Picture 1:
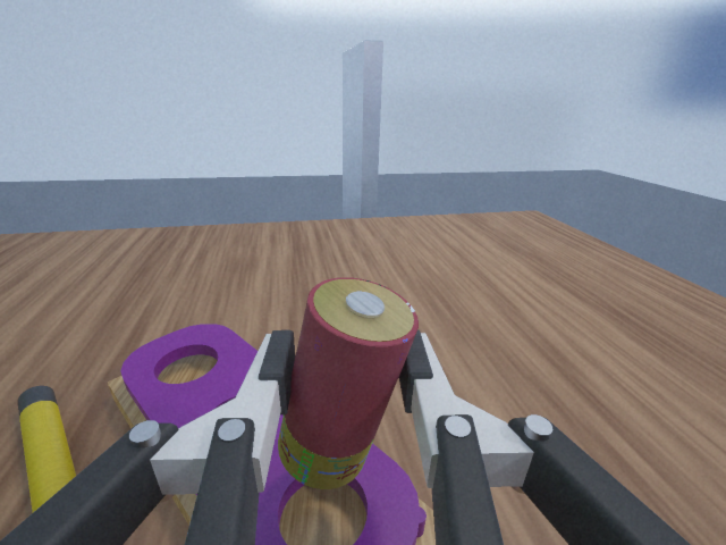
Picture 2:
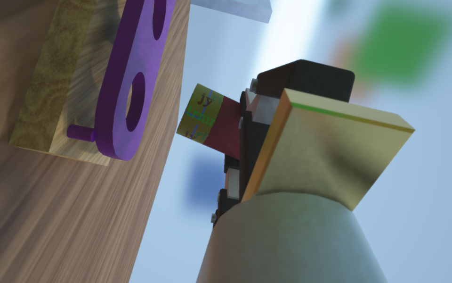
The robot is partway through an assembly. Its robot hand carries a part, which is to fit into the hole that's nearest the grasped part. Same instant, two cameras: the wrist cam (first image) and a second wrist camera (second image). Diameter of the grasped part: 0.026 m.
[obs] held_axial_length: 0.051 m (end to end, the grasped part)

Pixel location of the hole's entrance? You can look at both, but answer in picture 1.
[323, 508]

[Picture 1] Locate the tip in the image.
[322, 445]

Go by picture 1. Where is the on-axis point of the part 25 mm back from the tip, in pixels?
[341, 384]

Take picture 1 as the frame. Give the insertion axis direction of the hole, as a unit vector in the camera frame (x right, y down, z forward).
[-0.02, 0.90, 0.44]

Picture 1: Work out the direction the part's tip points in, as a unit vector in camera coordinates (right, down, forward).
[-0.24, 0.85, 0.46]

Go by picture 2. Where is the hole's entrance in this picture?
[136, 102]

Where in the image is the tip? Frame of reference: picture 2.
[186, 108]

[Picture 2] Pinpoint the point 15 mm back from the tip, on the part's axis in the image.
[214, 120]

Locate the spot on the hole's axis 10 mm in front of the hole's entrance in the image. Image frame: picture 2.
[158, 107]

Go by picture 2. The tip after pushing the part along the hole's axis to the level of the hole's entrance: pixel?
[139, 98]

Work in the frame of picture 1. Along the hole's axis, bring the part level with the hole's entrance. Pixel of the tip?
[324, 492]

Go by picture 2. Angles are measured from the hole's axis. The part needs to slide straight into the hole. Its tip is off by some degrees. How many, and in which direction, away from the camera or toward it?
4 degrees, toward the camera.

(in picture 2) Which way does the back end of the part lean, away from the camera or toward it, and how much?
Away from the camera, 4 degrees.

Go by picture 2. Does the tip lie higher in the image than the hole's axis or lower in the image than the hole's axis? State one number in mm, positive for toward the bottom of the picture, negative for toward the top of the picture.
-2.2

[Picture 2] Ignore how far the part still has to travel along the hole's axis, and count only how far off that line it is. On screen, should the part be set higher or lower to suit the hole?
lower

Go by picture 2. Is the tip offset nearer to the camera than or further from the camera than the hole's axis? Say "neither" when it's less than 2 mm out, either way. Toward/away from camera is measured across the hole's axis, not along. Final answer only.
further

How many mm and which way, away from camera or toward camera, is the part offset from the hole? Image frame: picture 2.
4.3 mm away from the camera.

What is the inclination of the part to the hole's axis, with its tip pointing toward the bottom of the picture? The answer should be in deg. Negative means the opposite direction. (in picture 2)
-12

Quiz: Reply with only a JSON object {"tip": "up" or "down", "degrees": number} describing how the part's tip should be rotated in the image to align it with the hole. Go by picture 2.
{"tip": "down", "degrees": 12}

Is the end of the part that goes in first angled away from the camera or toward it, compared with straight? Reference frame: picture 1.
away

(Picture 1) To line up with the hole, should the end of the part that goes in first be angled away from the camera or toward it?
toward

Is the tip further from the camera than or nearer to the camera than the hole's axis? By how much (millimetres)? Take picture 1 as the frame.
4.8 mm further

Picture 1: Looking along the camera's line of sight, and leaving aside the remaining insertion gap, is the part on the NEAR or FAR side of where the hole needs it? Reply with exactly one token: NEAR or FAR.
FAR
